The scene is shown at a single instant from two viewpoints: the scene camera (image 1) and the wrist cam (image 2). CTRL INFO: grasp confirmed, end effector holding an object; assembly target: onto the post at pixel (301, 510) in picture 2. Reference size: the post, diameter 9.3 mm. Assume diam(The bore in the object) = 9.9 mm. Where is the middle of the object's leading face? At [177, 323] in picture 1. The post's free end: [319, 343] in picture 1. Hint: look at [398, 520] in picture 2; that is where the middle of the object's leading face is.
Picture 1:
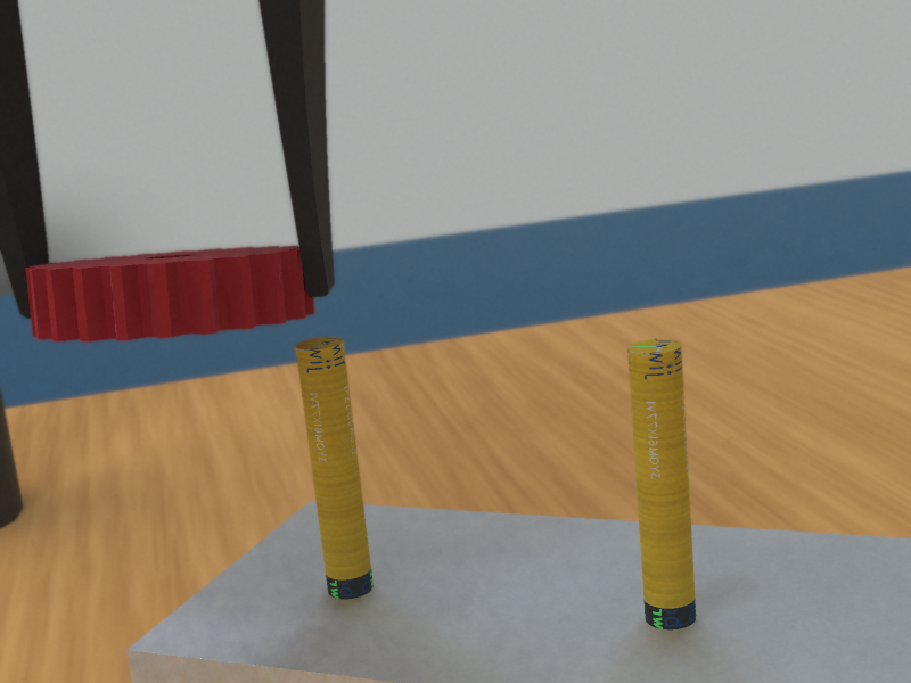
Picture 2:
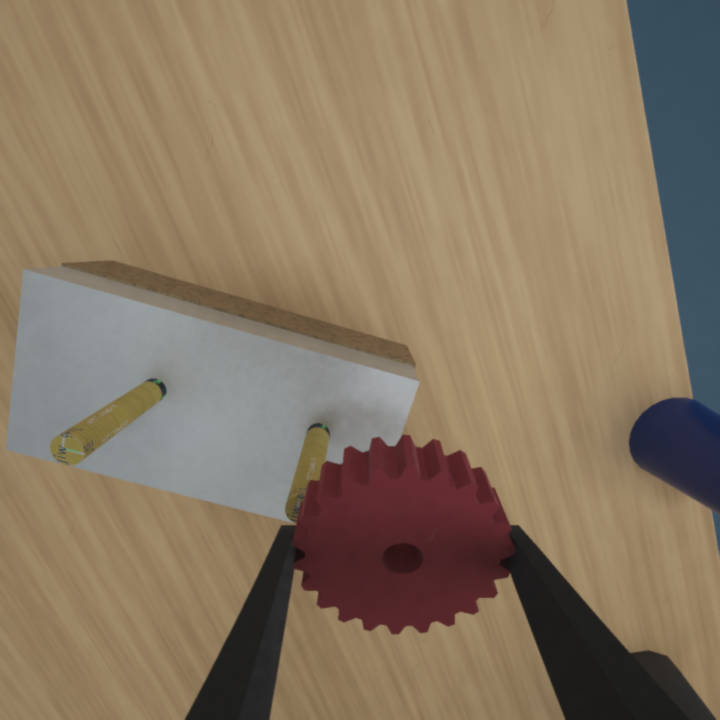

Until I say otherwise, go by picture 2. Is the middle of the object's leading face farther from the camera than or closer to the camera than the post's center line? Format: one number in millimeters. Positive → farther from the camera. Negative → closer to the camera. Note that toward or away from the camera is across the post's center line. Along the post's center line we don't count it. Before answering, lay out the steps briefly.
Picture 2: leading end at [398, 520], post at [301, 510]
Picture 1: leading end at [177, 323], post at [319, 343]
Let g be the gap along the axis, d the offset away from picture 2's camera, and s the offset to the right in picture 2
s ≈ 27.1 mm
In picture 2 it looks -2.4 mm out along the axis: 0.56 g + 0.81 d - 0.15 s = -2.4
In picture 1 it looks 7.4 mm out along the axis: 0.97 g + 0.23 d + 0.06 s = 7.4
Solving: g = 6.5 mm, d = -2.5 mm
=> -2.5
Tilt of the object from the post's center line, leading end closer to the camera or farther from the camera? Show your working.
If it were straight, the object would be seen about 35° from end-on
It's seen about 43° from end-on
Its rear end leans 43 - 35 = 8° farther from the camera, so its leading end points closer to the camera
=> closer
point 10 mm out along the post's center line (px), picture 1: [312, 293]
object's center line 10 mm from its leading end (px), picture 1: [172, 271]
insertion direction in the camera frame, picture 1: [0.10, 0.96, 0.25]
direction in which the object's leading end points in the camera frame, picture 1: [0.07, 0.99, 0.12]
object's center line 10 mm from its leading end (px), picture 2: [401, 549]
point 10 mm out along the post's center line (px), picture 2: [296, 532]
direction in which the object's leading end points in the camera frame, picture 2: [0.02, -0.38, 0.93]
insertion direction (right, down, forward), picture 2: [0.00, -0.25, 0.97]
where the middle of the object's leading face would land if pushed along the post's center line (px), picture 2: [397, 506]
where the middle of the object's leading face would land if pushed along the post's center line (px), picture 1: [182, 354]
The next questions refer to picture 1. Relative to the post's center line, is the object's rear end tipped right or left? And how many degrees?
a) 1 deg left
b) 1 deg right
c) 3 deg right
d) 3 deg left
c
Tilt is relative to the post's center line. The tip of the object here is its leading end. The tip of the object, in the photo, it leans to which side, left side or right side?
left
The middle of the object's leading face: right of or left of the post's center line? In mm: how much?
26.4 mm left
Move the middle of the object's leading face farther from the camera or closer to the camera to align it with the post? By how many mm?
6.4 mm closer
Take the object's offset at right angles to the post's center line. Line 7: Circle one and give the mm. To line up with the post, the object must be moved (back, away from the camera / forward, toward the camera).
Forward, toward the camera, 6.4 mm
